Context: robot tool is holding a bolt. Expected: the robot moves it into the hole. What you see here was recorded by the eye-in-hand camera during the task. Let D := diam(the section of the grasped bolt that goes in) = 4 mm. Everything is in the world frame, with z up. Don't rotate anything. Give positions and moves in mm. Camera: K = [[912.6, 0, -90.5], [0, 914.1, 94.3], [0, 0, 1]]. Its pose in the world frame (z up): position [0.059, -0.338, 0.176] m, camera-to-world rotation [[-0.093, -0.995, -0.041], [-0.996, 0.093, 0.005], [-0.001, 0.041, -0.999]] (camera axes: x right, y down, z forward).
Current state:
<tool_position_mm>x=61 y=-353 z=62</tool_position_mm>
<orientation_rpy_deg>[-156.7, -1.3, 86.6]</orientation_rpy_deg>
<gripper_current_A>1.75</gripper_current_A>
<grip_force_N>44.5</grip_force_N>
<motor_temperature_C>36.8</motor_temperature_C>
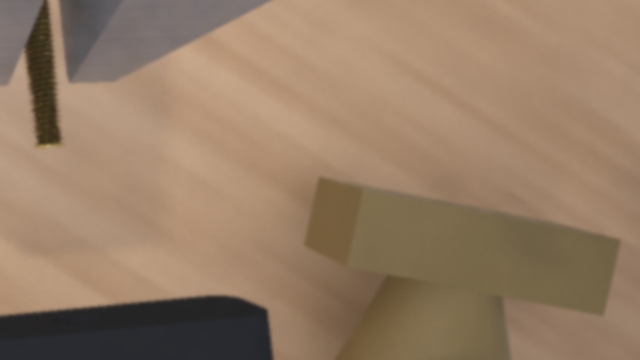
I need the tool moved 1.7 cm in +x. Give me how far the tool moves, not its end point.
x=17 y=0 z=0

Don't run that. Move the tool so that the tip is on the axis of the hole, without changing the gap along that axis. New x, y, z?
x=61 y=-355 z=58

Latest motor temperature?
36.8 C
